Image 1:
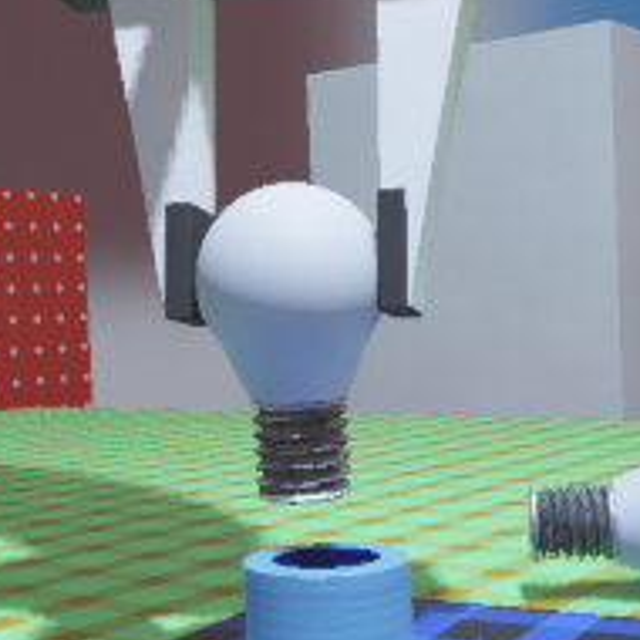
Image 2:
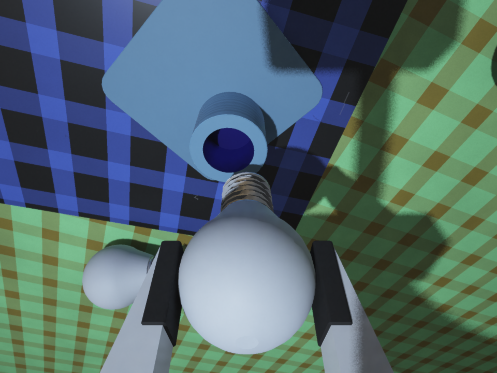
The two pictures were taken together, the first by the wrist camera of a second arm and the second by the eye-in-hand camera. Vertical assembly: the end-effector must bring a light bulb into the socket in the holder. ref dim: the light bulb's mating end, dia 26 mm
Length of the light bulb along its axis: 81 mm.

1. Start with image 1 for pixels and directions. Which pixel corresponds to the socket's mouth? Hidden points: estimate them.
(326, 557)
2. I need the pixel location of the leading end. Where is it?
(304, 494)
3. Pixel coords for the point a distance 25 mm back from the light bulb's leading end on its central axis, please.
(299, 400)
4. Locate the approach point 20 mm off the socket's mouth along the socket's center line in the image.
(322, 477)
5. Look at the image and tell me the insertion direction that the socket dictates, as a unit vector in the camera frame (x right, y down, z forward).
[0.04, 1.00, 0.03]
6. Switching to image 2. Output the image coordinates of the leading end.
(246, 191)
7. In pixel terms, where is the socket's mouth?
(228, 151)
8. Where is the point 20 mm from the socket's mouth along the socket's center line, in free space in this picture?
(226, 172)
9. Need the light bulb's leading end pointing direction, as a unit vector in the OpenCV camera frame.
[0.00, -0.54, 0.84]
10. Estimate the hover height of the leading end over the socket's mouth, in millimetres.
13.2
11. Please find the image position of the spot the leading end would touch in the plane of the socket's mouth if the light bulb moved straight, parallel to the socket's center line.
(246, 177)
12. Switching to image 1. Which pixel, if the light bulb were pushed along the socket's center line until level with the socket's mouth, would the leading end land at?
(306, 544)
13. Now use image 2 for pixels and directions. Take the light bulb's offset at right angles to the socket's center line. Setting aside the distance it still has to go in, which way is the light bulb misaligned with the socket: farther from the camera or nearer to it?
Farther
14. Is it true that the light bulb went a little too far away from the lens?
Yes
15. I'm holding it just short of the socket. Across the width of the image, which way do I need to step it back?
To the left.
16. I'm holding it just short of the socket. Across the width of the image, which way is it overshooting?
To the right.
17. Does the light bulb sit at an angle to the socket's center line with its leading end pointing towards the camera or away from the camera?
away
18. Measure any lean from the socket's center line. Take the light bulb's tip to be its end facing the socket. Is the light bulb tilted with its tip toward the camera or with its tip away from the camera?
It's tilted 4° with its tip away from the camera.
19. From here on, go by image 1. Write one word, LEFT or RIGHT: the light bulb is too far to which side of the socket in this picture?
LEFT
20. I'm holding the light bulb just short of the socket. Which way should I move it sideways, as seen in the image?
Right.
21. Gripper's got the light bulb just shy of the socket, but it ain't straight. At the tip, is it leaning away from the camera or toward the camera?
Away
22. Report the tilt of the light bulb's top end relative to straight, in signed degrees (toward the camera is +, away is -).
+4°
